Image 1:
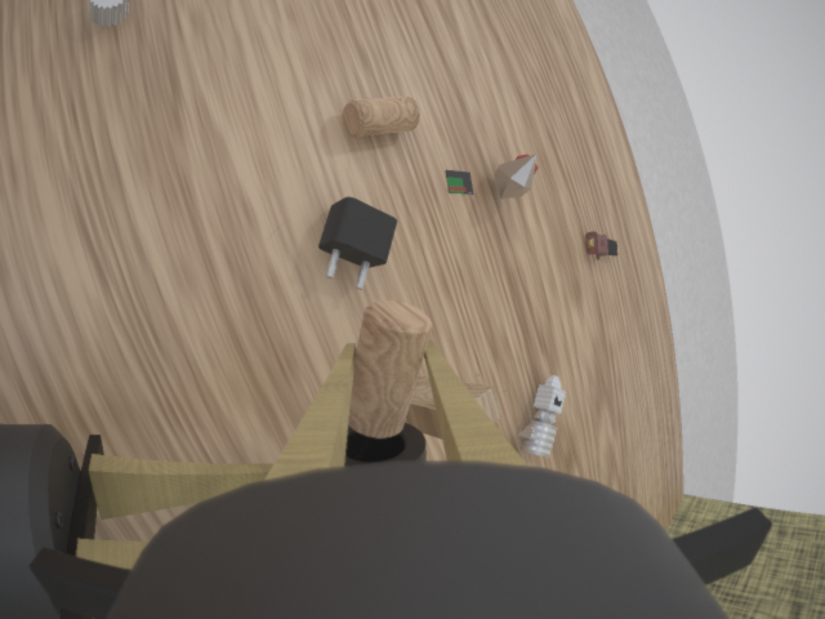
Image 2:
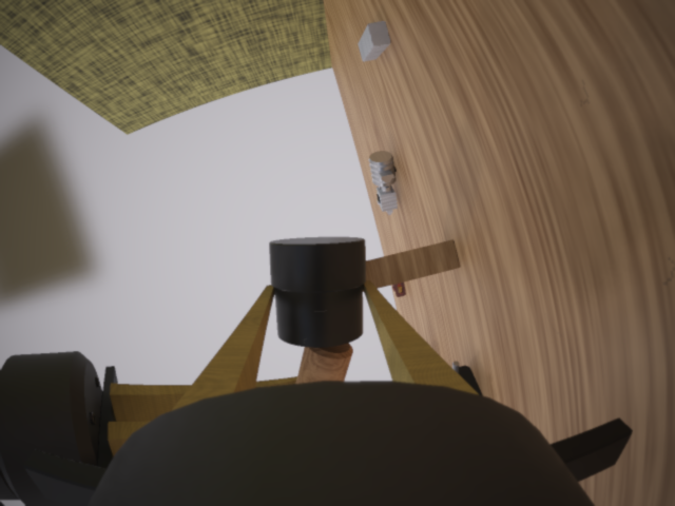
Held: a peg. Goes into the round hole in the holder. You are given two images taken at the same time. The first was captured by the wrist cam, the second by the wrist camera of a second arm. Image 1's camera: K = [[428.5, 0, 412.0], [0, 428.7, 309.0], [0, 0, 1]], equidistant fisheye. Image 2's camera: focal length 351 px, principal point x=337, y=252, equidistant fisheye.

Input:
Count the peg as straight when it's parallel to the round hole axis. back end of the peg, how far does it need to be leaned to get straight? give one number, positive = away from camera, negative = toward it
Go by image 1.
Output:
+9°

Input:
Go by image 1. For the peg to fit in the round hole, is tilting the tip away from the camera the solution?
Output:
No

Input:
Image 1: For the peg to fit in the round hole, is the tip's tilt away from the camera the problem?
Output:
Yes

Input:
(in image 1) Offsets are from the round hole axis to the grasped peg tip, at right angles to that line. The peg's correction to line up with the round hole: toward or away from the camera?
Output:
Toward

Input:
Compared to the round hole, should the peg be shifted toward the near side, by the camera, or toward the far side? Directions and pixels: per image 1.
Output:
Toward the near side, 5.4 mm.

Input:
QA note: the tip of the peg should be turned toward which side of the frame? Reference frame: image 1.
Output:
Right

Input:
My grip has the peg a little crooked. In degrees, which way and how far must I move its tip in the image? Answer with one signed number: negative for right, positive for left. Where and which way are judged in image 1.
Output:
-14°
